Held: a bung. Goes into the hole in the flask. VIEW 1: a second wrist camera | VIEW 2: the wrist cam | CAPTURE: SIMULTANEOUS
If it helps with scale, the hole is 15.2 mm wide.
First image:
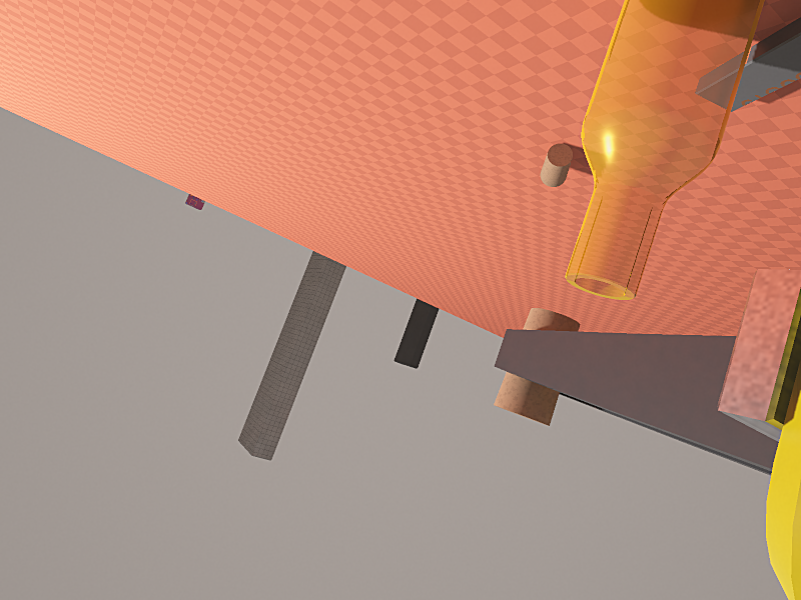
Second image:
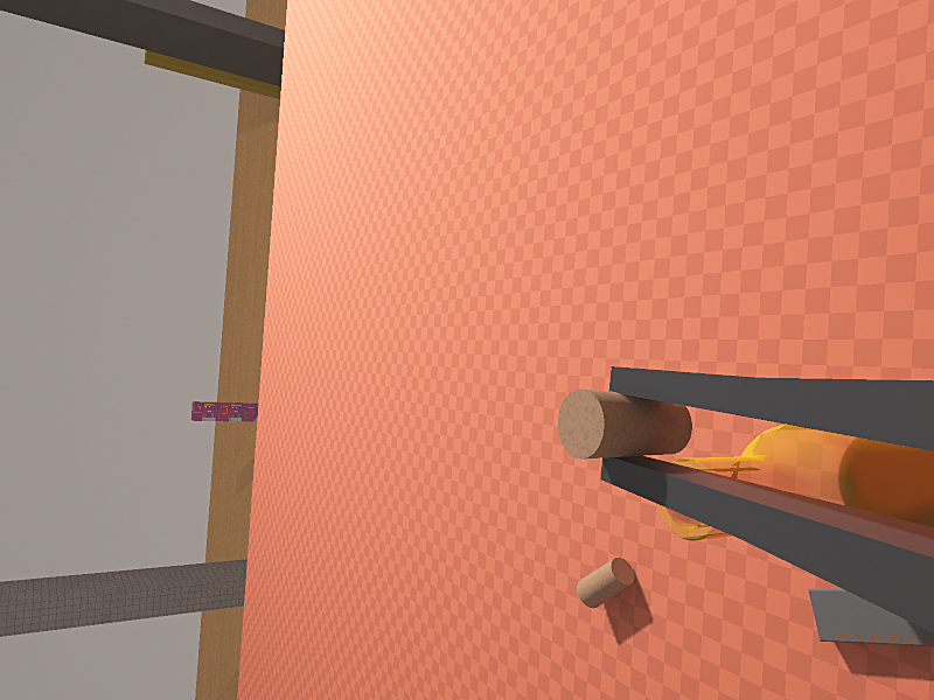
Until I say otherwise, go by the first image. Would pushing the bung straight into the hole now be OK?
Not yet. Shift the bung 9.1 mm to the right and 19.3 mm further from the camera. Then slide it straight in.

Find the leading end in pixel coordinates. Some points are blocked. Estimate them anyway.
(555,317)

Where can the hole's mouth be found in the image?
(599,287)

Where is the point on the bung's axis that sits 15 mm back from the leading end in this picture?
(537,368)

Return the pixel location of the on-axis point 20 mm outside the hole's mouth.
(579,349)

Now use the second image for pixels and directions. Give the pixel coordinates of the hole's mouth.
(686,499)

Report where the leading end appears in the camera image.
(669,425)

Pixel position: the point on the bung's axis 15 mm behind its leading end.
(624,424)

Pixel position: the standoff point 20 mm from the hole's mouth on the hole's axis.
(631,502)

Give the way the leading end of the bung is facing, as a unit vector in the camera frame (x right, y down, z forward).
[0.85, 0.07, 0.52]

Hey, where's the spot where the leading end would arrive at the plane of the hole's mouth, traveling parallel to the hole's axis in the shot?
(714,426)

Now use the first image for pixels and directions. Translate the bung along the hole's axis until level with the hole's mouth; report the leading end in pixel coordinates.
(573,261)

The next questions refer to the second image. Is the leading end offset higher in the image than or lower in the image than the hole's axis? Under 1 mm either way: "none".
Higher

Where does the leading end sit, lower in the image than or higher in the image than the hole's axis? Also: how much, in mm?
Higher, 18.4 mm

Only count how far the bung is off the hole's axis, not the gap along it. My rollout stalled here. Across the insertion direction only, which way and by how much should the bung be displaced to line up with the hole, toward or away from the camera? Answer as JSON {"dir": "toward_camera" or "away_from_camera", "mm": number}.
{"dir": "away_from_camera", "mm": 10.8}
